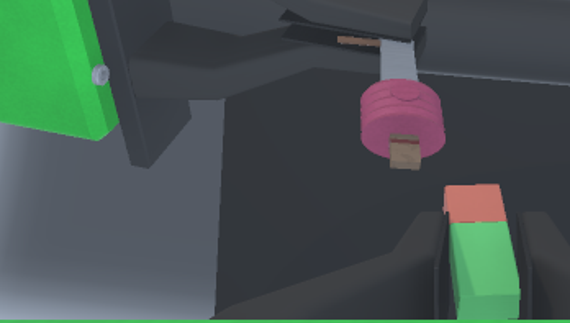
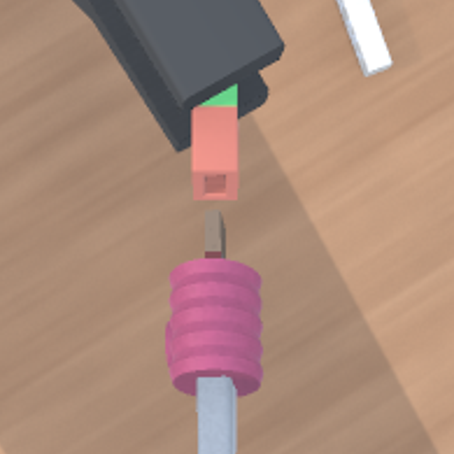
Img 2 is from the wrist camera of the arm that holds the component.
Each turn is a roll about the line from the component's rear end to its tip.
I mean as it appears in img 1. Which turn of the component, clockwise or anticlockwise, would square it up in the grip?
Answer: Anticlockwise
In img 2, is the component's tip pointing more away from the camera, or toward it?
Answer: Away
